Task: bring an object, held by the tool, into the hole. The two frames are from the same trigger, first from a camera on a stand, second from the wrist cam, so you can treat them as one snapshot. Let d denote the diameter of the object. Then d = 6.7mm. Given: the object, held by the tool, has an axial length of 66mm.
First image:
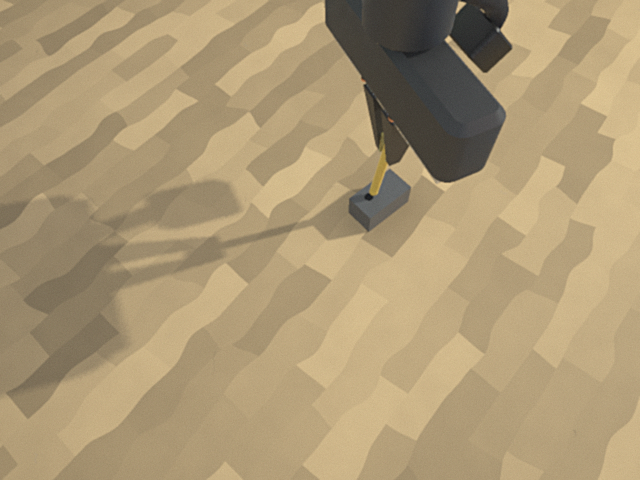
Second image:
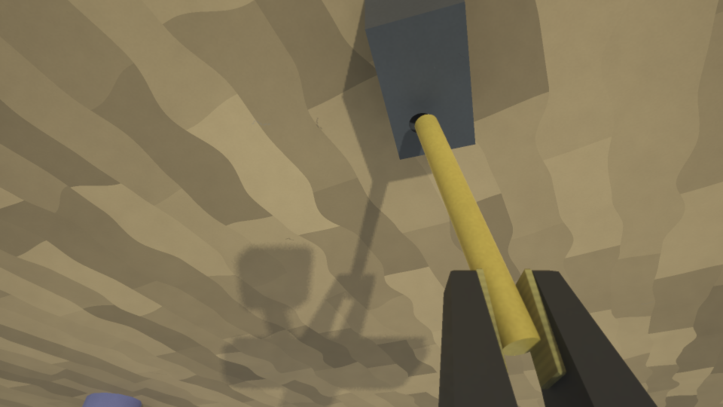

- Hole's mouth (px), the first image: (368, 196)
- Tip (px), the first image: (373, 191)
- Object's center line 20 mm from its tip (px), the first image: (377, 178)
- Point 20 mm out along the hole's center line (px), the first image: (370, 181)
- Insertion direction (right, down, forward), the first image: [0.02, 0.48, 0.88]
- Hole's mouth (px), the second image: (421, 123)
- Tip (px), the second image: (426, 124)
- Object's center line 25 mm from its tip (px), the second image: (451, 182)
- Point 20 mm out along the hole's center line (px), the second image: (428, 167)
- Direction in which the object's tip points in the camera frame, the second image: [-0.13, -0.71, 0.70]
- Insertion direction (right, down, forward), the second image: [0.00, -0.74, 0.67]
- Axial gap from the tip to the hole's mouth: 5.5 mm
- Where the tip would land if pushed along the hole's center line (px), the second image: (424, 113)
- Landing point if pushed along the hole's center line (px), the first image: (373, 195)

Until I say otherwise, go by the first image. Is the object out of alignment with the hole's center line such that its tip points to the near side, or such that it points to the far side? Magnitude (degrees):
Far side, 4.9 degrees

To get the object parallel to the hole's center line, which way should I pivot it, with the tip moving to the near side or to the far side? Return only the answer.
Near side

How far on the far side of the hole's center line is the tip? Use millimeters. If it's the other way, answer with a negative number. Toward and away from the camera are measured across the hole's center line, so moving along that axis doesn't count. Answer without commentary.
1.6

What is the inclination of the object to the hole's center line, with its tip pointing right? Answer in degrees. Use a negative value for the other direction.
-5.9

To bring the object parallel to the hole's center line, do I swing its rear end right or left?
Left

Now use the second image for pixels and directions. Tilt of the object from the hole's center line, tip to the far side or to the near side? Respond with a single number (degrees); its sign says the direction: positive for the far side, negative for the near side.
0.4
